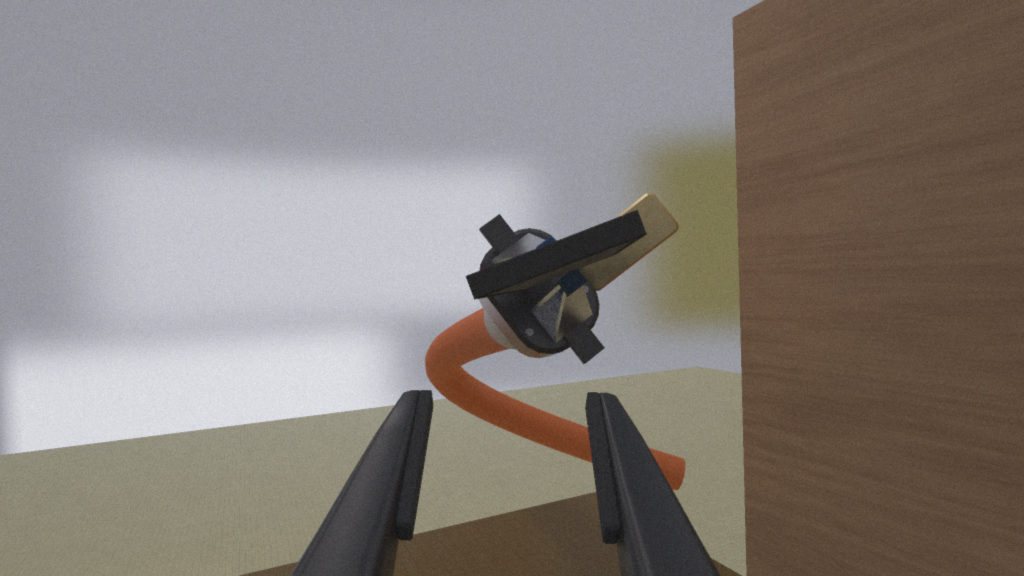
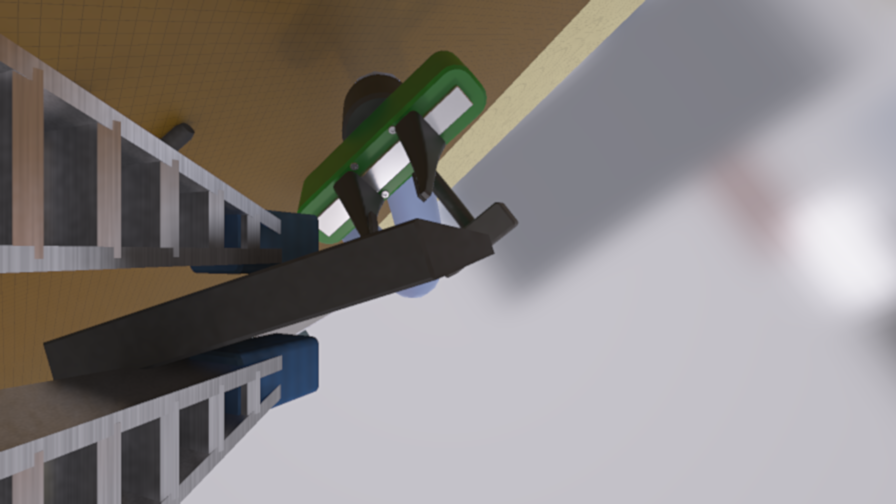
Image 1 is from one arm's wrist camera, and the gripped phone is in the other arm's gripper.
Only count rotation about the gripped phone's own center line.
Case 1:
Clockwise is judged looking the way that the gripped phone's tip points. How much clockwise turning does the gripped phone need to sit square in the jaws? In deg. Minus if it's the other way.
+17
